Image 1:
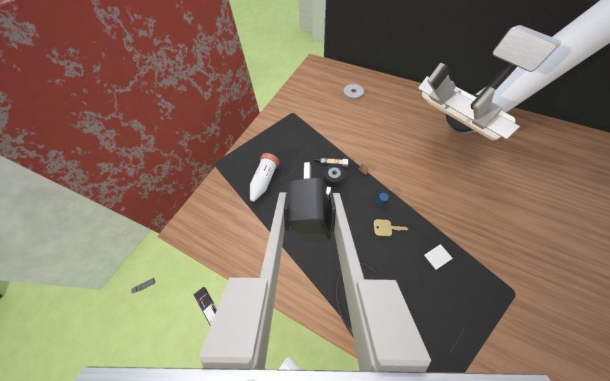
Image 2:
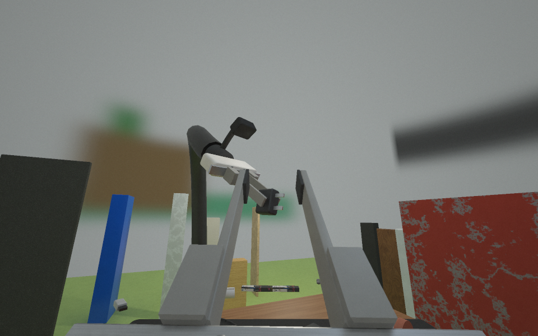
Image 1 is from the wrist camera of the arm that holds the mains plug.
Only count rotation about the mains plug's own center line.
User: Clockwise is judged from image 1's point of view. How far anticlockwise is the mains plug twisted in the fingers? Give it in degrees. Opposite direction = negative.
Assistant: 13.3
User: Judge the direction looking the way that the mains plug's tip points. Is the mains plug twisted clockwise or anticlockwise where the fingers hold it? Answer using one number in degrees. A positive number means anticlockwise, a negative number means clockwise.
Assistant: 13.3
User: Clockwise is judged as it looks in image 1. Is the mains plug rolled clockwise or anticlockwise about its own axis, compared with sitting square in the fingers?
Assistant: anticlockwise
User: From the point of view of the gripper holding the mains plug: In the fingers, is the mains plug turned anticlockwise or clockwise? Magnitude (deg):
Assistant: anticlockwise, 13.3°
